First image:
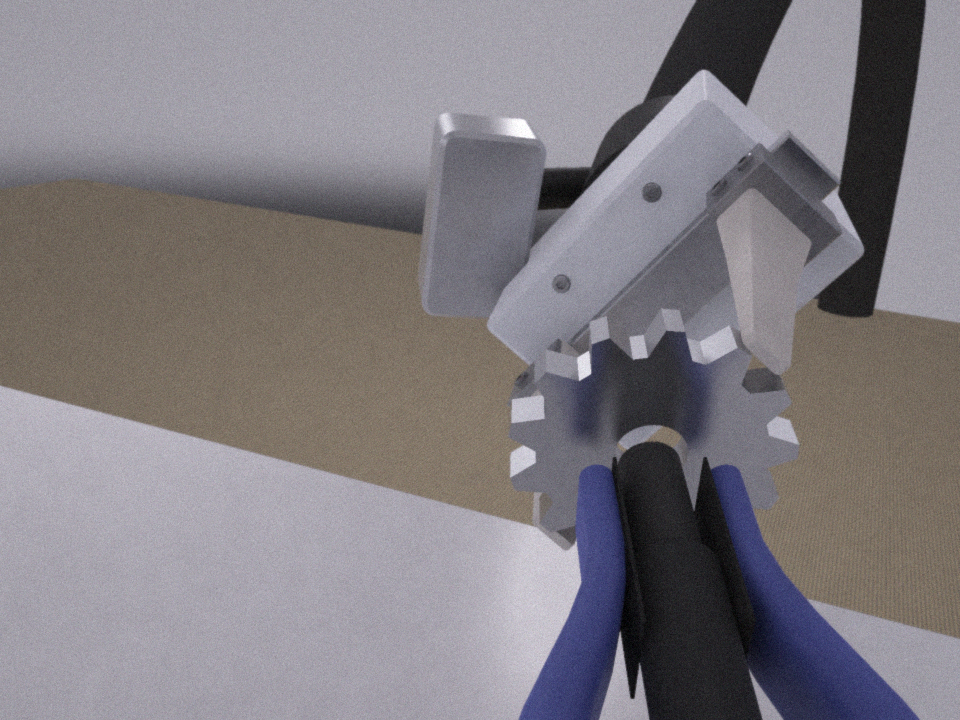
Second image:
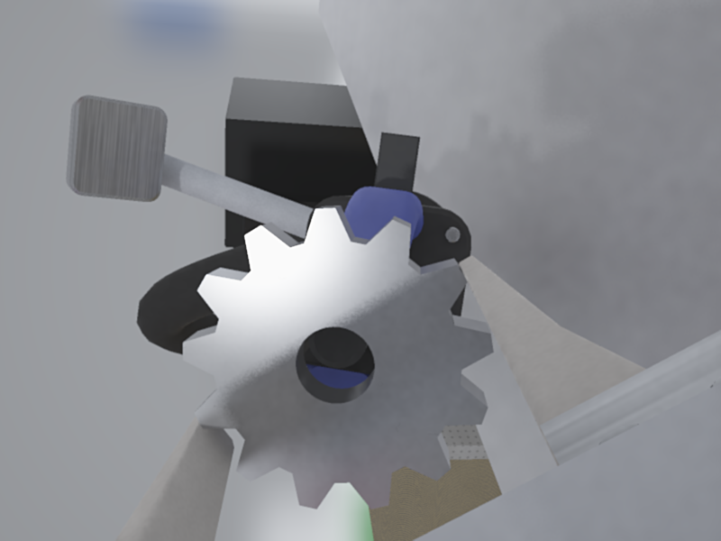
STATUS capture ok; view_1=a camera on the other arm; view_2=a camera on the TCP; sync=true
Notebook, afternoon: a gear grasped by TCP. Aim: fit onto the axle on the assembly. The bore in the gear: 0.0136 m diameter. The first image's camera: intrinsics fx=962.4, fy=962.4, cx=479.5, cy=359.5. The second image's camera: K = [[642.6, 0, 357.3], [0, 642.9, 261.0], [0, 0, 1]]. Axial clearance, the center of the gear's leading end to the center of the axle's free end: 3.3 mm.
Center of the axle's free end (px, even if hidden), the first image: [647, 460]
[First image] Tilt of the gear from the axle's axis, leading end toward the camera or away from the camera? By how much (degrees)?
2 degrees toward
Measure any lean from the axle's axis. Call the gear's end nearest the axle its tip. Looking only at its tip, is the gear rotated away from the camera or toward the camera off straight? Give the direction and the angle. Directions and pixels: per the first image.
Toward the camera, 2°
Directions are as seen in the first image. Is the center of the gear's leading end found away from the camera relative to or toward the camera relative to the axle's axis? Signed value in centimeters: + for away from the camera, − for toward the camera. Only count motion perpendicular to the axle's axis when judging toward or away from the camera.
+0.17
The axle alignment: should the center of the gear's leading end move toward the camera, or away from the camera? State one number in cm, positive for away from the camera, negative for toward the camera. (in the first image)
-0.17
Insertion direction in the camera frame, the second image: [0.12, -0.10, 0.99]
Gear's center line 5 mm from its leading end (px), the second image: [336, 360]
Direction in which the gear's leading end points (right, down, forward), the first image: [-0.04, 0.54, -0.84]
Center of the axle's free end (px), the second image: [336, 340]
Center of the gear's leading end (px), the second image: [340, 352]
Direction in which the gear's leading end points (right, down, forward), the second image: [0.09, -0.15, 0.98]
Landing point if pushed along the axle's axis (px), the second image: [342, 348]
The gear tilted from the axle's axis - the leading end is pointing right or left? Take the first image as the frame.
Left
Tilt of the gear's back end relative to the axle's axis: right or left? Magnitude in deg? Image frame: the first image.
2 degrees right
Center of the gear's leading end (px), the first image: [651, 454]
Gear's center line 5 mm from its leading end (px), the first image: [648, 438]
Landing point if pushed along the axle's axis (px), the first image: [653, 466]
